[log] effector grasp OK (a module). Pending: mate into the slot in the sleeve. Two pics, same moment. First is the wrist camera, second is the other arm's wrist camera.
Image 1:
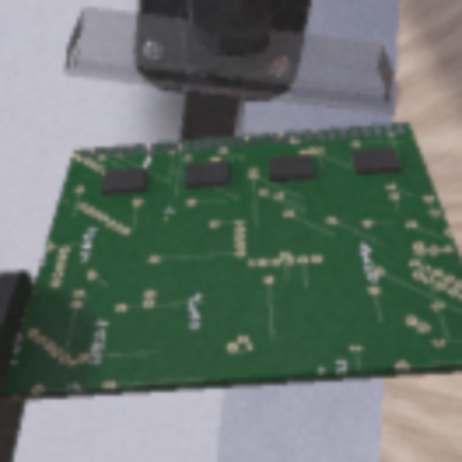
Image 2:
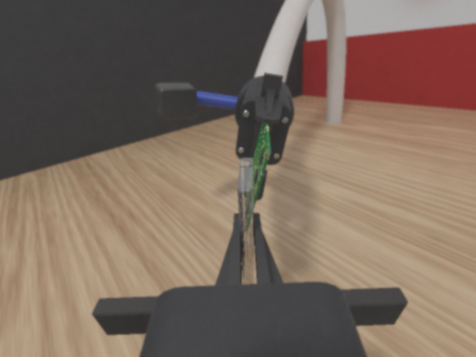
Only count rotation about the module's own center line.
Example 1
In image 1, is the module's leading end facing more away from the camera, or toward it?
away
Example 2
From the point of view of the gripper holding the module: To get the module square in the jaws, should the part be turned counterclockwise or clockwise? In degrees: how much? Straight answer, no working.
clockwise, 3.9°
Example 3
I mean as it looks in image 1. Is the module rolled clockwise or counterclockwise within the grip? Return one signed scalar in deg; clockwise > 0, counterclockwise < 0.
-3.9
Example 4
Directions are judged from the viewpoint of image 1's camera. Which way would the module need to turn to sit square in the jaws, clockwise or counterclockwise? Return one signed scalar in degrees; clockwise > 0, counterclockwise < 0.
3.9
